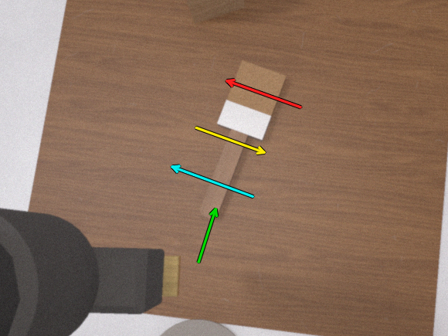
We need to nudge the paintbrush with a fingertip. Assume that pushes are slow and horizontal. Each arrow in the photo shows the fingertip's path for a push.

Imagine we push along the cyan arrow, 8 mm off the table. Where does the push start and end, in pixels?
From (252, 196) to (172, 166)

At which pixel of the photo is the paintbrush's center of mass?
(241, 128)

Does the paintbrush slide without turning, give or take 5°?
No
